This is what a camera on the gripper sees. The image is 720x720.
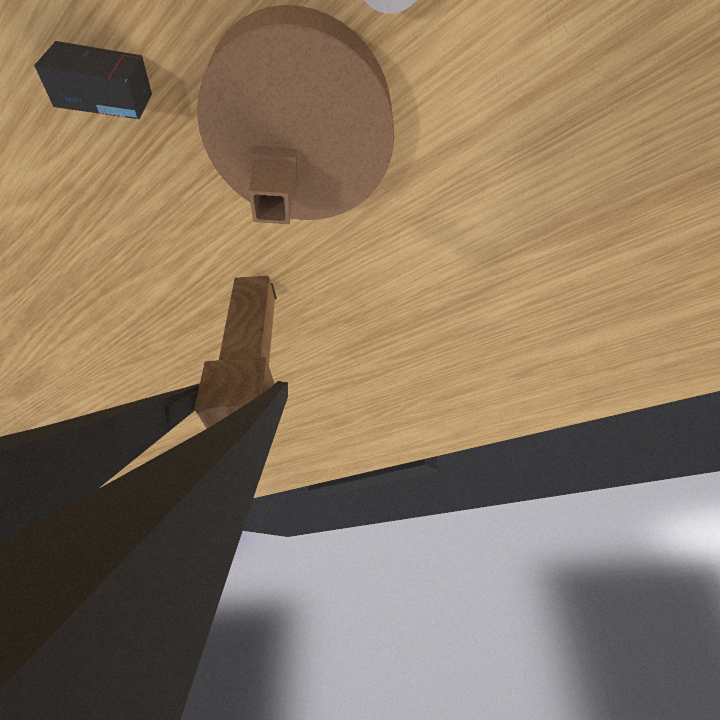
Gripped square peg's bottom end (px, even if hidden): [255, 289]
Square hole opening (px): [269, 208]
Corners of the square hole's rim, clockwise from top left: [252, 194], [284, 196], [285, 221], [256, 219]
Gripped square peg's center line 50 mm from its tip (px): [240, 393]
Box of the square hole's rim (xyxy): [252, 194, 285, 221]
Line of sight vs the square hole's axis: 39°
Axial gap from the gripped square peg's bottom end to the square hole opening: 56.4 mm
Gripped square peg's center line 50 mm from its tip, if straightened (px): [238, 403]
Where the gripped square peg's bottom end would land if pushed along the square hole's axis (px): [268, 198]
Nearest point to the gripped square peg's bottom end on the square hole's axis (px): [256, 297]
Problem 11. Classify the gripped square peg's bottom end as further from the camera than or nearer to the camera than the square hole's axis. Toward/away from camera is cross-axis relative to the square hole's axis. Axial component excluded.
Nearer
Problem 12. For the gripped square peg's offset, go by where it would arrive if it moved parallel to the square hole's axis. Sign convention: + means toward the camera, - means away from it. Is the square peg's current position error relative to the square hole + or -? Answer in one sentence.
The error is +.
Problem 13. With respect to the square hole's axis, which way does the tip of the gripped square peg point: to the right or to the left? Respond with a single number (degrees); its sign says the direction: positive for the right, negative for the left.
0
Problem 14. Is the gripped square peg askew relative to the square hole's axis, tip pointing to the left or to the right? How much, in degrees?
0°
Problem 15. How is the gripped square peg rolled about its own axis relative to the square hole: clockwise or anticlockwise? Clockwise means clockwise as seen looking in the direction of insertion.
Anticlockwise
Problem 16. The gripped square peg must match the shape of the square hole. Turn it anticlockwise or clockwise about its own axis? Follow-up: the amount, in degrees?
Clockwise, 6°
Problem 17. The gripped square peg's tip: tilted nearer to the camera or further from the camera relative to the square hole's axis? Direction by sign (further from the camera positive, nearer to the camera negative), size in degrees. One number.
8
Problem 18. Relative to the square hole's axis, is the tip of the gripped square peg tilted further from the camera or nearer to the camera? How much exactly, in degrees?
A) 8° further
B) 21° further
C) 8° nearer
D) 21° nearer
A
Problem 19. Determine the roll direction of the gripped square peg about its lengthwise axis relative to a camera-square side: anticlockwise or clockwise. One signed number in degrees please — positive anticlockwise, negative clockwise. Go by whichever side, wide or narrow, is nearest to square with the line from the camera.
18
